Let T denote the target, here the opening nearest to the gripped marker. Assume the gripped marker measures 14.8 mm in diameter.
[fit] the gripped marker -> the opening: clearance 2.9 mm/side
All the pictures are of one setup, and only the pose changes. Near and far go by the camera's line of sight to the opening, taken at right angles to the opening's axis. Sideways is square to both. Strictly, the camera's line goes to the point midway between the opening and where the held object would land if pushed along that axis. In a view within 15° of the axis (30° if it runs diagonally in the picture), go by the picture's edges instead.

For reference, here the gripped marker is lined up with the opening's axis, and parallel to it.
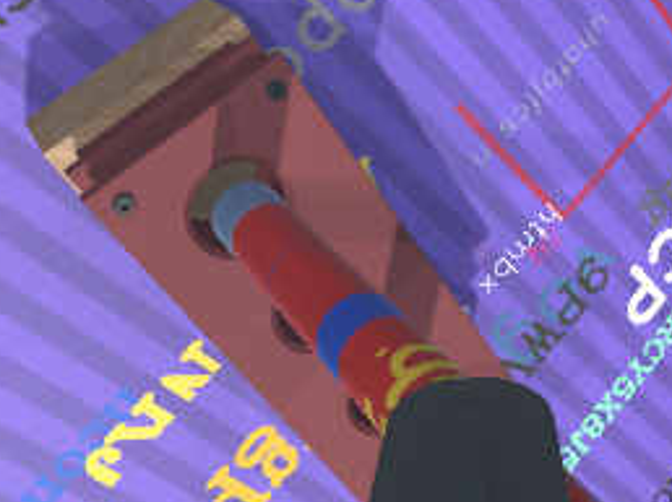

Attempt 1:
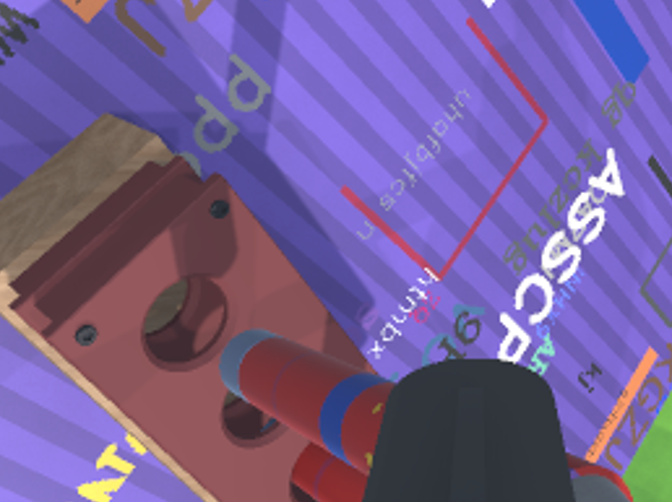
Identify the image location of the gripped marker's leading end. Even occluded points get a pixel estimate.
(252, 362)

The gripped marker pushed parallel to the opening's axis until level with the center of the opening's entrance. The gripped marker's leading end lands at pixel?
(203, 330)

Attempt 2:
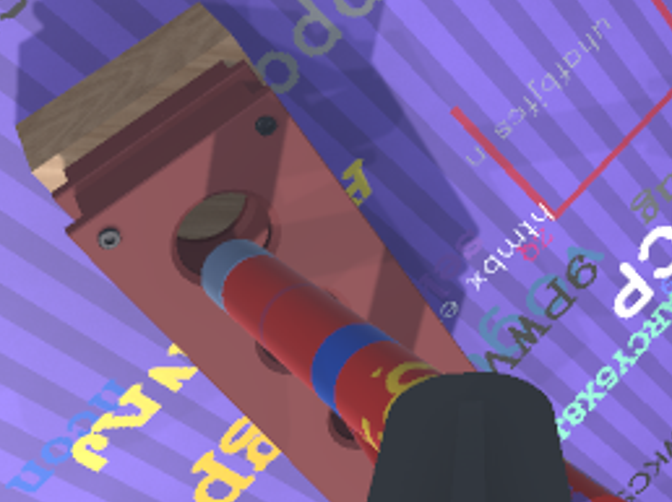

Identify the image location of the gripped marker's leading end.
(234, 271)

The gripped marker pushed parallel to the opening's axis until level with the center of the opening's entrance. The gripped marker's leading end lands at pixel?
(228, 262)

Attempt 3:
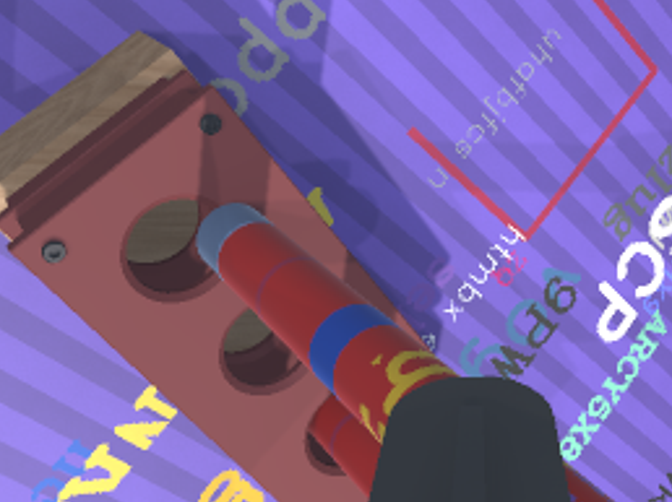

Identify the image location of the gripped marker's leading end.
(230, 235)

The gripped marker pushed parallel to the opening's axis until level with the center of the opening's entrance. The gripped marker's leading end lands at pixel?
(229, 234)
